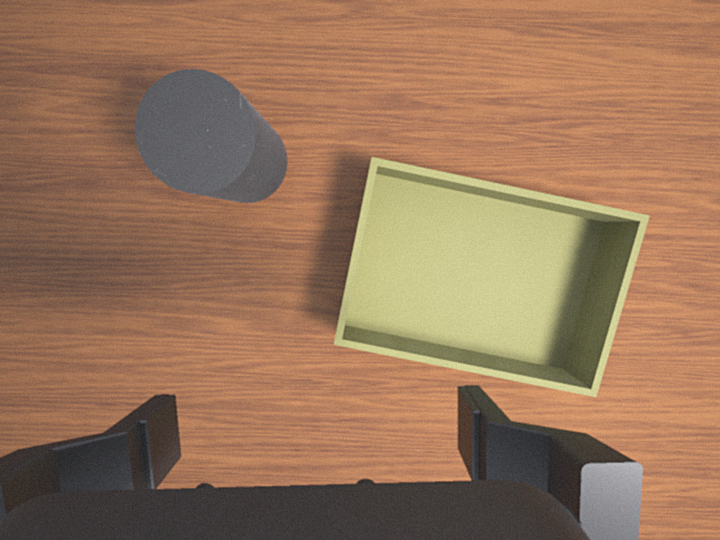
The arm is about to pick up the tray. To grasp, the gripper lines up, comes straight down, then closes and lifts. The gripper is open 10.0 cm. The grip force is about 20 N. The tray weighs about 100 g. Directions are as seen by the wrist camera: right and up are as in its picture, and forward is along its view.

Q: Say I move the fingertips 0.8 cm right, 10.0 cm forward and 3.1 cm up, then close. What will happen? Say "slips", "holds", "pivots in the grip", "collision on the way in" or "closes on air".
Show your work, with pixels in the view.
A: Open fingertips: [268, 309] and [427, 304]
Their height above the table: 1.5 cm
Way in: clear.
The fingers overlap it by 2.0 cm from their tips.
Width at the pads: 0.8 cm
Once gripped, the pads press on it head-on.
Weight: about 100 g
Center of mass: [475, 275], 8.4 cm horizontally from the middle of where it's gripped
The pads can hold that.
Answer: holds

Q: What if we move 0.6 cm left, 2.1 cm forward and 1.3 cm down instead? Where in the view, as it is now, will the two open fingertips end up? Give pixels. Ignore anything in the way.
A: [190, 434] and [430, 427]

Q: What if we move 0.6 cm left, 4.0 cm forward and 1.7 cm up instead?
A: [207, 352] and [420, 346]

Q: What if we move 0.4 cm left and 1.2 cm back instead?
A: [150, 441] and [455, 432]

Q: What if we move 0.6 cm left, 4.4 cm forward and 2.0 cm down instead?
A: [211, 428] and [420, 422]

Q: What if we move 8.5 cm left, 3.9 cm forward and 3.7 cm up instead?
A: [37, 310] and [251, 303]

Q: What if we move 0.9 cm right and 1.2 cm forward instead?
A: [215, 413] and [471, 405]

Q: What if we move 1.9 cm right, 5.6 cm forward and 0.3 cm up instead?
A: [268, 374] and [465, 368]
